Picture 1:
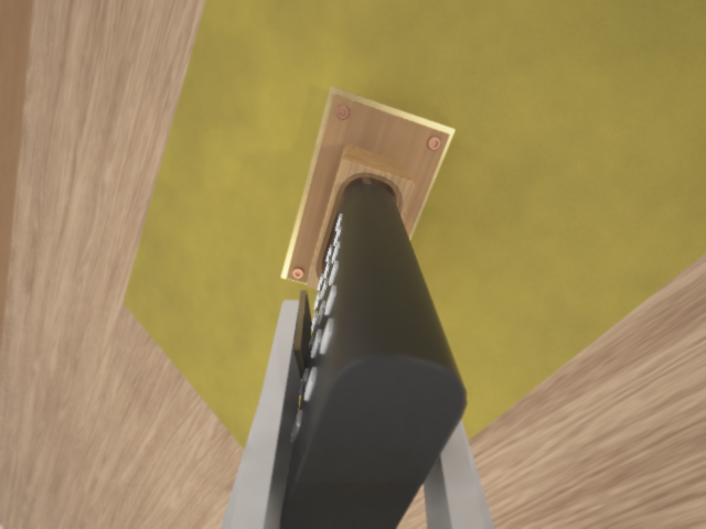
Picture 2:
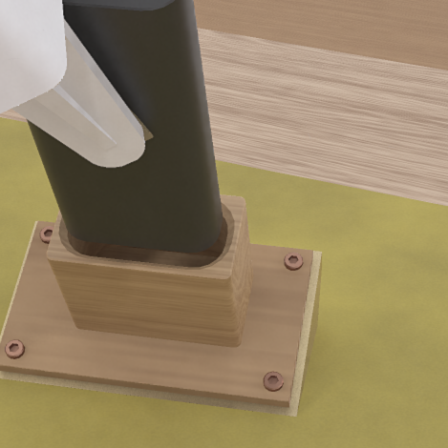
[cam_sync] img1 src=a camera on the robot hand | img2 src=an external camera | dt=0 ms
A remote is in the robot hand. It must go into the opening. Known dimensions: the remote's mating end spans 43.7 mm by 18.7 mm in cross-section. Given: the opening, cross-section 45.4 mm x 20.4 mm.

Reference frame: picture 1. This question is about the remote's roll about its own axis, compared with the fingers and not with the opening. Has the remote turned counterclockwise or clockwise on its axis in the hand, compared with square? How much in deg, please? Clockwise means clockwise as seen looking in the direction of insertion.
18° clockwise
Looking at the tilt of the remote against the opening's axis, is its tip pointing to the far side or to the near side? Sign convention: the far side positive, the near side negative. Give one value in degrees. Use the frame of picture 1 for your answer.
0
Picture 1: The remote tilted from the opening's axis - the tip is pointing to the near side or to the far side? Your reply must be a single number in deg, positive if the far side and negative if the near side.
0
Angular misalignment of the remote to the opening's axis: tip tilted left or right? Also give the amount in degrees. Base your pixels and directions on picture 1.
0°
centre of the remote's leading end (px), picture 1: (357, 242)
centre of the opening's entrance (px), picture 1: (357, 238)
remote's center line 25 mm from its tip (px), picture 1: (358, 272)
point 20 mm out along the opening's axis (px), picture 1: (357, 259)
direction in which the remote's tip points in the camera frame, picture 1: [-0.01, -0.43, 0.90]
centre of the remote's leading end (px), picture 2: (143, 219)
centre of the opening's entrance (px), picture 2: (146, 227)
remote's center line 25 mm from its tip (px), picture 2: (130, 165)
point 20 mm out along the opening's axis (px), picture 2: (135, 185)
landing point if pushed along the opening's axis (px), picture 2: (145, 227)
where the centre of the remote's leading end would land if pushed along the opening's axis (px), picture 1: (357, 238)
